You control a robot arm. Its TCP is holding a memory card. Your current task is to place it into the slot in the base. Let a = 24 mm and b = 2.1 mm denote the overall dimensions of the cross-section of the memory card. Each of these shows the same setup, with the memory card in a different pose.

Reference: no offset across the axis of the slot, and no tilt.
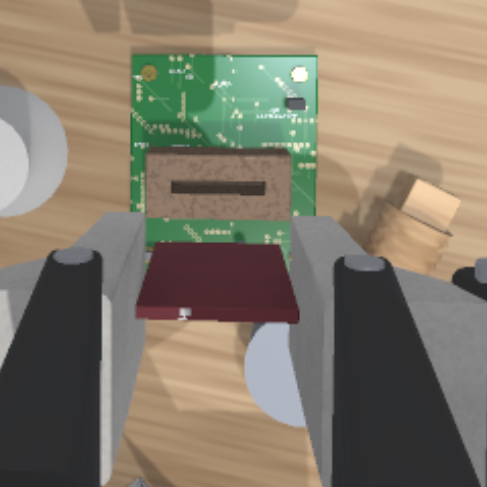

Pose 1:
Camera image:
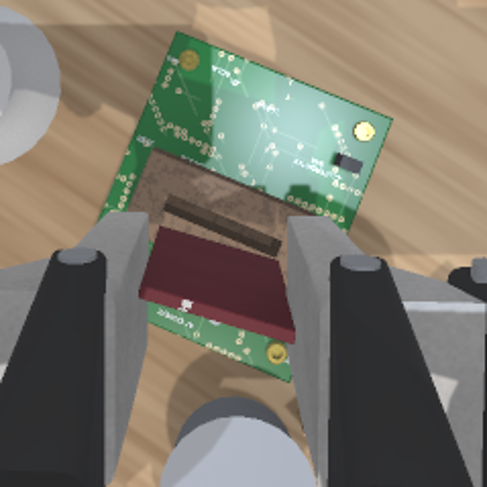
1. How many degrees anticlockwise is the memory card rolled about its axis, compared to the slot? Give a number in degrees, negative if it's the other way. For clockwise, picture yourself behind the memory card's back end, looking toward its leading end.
6
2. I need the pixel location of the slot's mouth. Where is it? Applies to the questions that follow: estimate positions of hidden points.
(222,225)
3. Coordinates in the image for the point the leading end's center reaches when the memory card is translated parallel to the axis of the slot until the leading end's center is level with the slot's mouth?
(216,237)

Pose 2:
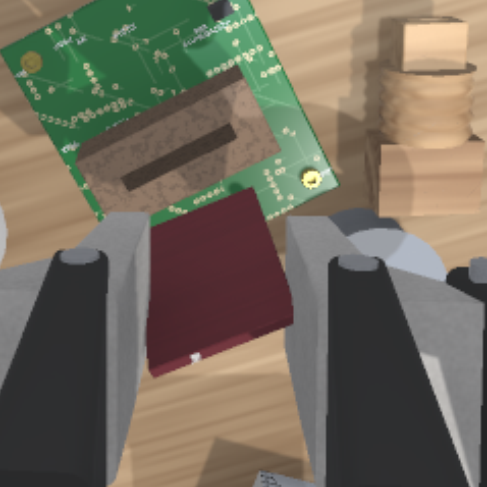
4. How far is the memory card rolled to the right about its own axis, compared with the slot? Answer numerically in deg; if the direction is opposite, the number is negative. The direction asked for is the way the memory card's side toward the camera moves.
4
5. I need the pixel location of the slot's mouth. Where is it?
(178,157)
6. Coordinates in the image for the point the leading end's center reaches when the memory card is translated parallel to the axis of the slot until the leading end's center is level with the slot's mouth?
(192,185)

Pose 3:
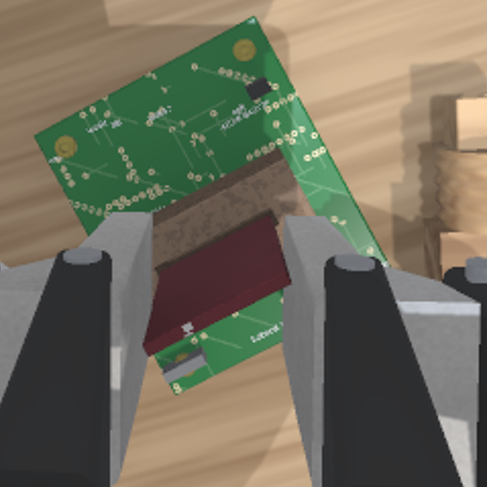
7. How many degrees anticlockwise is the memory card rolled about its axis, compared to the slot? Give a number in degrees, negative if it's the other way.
0
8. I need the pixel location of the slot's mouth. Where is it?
(216,246)
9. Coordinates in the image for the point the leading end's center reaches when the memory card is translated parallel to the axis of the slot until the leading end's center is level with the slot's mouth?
(217,247)

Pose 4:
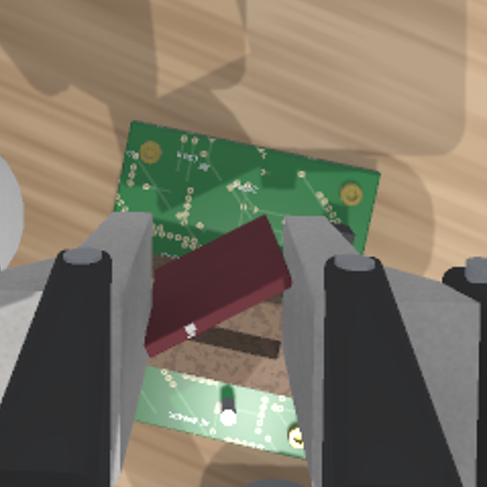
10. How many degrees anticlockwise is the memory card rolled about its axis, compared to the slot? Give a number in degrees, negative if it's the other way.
39
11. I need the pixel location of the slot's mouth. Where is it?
(214,336)
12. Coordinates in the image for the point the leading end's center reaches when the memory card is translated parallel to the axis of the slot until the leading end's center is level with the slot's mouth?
(212,245)

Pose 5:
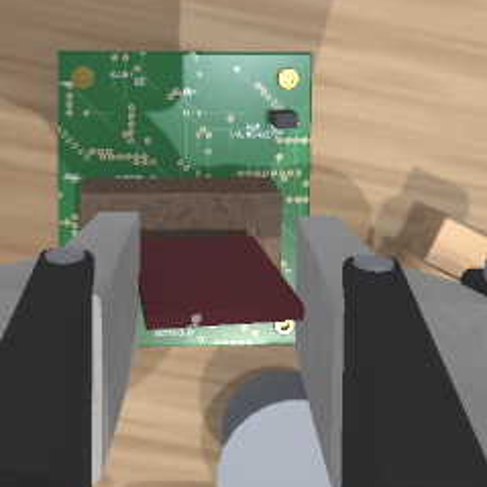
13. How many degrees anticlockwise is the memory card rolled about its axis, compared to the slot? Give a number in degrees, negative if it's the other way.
0
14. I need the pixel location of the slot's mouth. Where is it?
(181,238)
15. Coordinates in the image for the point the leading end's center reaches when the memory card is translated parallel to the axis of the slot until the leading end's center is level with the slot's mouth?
(192,240)

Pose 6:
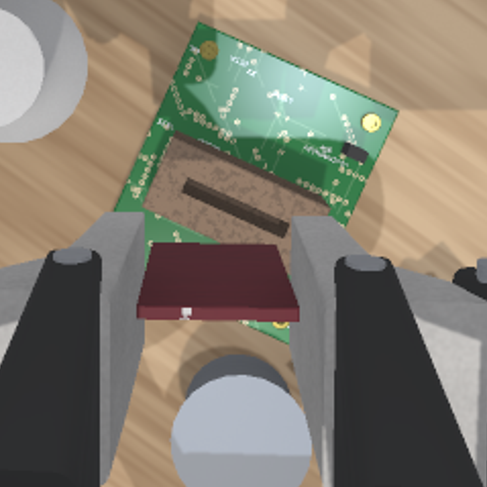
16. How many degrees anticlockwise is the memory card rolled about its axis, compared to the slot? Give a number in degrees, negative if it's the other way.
24
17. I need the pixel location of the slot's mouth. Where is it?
(235,208)
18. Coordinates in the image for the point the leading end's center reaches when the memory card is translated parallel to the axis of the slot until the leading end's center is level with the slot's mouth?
(214,218)

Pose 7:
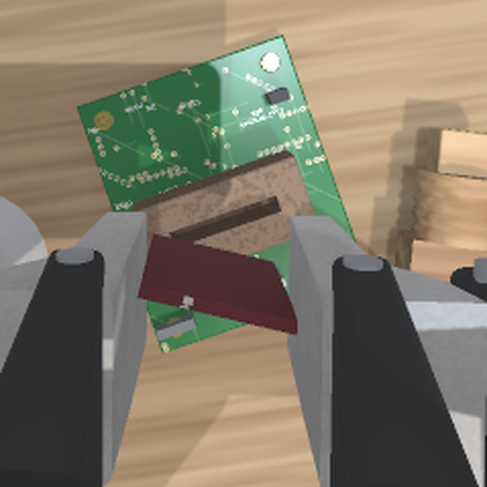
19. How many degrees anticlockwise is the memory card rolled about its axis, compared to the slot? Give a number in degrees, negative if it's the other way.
-32
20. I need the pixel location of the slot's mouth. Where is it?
(225,222)
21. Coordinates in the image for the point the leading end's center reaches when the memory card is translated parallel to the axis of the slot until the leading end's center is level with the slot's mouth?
(209,227)
